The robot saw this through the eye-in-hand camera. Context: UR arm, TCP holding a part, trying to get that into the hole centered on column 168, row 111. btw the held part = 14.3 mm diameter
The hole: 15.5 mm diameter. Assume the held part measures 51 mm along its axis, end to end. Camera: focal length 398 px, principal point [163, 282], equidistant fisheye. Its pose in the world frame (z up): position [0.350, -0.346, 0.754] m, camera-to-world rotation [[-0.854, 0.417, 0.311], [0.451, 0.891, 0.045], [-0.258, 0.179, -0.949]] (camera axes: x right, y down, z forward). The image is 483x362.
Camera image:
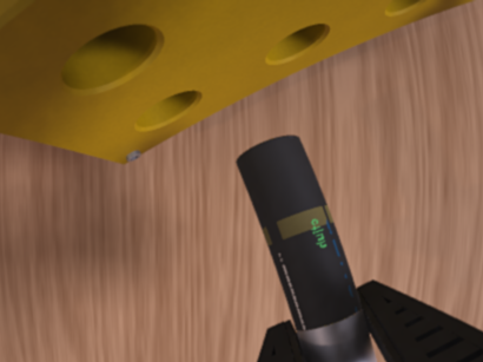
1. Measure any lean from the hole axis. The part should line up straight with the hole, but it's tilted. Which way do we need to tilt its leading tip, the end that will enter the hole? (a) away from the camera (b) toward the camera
b
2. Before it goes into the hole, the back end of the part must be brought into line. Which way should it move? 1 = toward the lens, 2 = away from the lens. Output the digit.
2
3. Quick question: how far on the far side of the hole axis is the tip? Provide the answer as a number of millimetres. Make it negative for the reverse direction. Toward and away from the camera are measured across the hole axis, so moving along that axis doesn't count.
-3.9
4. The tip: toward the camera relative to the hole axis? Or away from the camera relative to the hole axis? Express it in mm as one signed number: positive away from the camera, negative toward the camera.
-3.9
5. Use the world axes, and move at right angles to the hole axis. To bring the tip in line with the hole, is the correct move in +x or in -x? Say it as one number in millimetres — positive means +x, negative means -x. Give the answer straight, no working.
+14.7
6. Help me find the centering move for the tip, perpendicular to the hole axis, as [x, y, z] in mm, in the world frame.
[14.7, 0.0, -3.6]
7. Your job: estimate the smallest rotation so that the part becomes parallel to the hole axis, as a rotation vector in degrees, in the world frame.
[-7, 0, 6]
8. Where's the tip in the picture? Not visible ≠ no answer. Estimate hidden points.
[267, 149]
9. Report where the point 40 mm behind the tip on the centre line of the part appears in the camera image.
[334, 335]
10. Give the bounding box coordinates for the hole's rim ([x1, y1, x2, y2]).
[137, 92, 199, 129]
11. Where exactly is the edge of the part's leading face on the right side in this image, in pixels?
[299, 137]
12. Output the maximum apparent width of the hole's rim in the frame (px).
68 px
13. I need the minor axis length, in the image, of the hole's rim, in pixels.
22 px
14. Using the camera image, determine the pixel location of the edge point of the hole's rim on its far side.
[176, 119]
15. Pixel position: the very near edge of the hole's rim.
[160, 102]
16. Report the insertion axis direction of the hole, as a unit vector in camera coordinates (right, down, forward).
[-0.45, -0.89, -0.05]
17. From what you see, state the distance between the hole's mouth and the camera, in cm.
9.2 cm
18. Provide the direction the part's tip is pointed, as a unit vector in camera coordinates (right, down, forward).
[-0.33, -0.94, 0.04]
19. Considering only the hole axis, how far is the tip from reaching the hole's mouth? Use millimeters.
18.5 mm
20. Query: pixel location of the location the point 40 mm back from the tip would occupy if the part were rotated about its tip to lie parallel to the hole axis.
[348, 322]
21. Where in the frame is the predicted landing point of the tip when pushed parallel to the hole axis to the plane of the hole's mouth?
[224, 75]
